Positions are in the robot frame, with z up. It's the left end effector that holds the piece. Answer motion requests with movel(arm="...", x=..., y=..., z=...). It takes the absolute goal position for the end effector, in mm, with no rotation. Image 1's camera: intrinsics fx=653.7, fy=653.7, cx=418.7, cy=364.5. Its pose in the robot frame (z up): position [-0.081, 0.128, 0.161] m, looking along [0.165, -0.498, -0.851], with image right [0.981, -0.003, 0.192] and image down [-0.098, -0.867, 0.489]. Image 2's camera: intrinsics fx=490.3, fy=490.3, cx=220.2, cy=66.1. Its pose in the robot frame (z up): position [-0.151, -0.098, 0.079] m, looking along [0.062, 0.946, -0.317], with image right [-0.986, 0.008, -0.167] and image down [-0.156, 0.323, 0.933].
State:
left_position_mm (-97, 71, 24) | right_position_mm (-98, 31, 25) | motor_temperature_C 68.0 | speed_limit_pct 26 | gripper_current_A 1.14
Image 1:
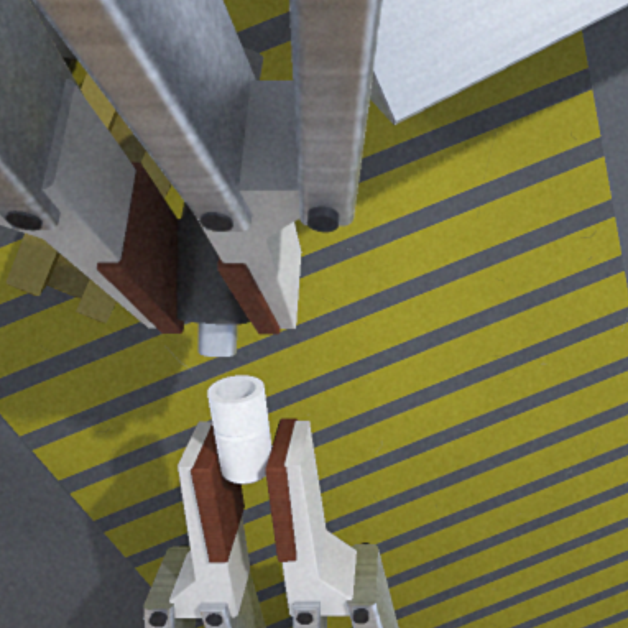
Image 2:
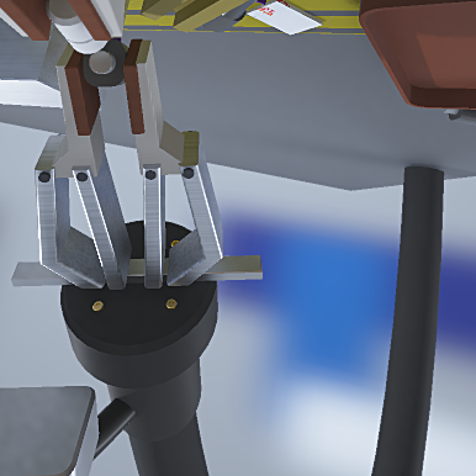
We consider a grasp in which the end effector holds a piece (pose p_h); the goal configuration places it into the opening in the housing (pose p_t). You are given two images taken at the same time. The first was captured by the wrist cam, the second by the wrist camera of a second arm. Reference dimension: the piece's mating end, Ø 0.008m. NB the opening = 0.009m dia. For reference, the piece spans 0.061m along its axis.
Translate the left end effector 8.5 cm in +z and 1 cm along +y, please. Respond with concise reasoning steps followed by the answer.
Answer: Now at (-97, 71, 24)
Move by (0, 10, 85)
x: -97 + 0 = -97
y: 71 + 10 = 81
z: 24 + 85 = 109
Answer: movel(arm="left", x=-97, y=81, z=109)

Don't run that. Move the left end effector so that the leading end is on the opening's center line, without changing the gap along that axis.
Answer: movel(arm="left", x=-95, y=71, z=19)
